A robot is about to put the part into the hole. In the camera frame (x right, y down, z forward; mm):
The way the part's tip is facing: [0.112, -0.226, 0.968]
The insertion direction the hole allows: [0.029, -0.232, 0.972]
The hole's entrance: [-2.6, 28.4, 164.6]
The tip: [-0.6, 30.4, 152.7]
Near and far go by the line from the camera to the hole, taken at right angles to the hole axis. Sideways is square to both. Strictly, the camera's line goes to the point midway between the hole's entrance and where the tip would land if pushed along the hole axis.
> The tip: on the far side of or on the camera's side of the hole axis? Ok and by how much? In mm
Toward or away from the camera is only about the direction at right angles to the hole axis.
Camera's side, 1.0 mm

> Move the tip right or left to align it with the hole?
Left

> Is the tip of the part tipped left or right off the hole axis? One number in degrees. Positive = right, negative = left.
+5
